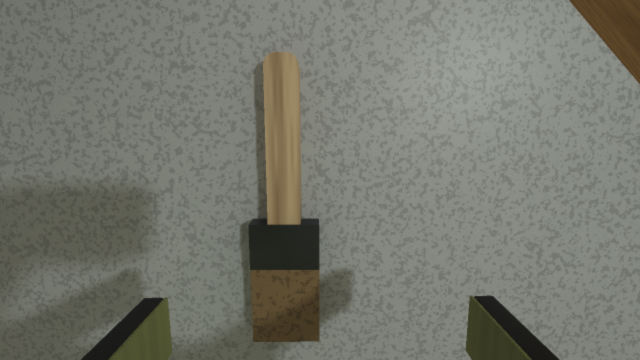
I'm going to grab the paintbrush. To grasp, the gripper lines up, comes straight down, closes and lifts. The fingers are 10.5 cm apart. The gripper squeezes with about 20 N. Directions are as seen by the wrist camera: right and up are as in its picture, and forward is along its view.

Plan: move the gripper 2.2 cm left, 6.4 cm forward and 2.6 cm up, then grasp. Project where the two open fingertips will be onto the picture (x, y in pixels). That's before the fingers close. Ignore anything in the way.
(184, 224) and (374, 223)

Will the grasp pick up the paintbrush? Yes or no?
Yes

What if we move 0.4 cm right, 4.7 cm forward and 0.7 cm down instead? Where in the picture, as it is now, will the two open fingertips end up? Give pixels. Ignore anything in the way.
(223, 296) and (432, 295)

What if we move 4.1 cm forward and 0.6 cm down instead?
(210, 299) and (428, 298)

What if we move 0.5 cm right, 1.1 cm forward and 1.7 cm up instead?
(198, 269) and (467, 267)
